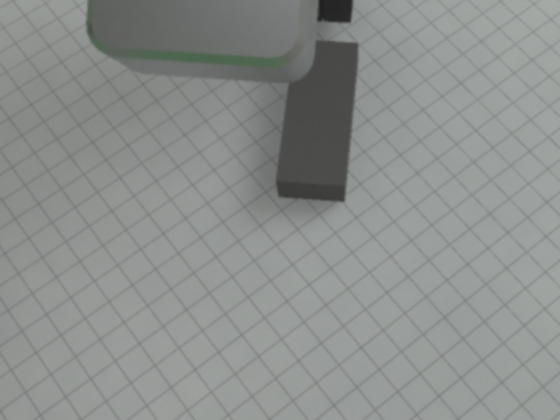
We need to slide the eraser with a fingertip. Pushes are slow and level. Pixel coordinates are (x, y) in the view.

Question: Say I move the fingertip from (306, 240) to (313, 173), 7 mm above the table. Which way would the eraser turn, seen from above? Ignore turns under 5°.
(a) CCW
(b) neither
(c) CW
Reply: b
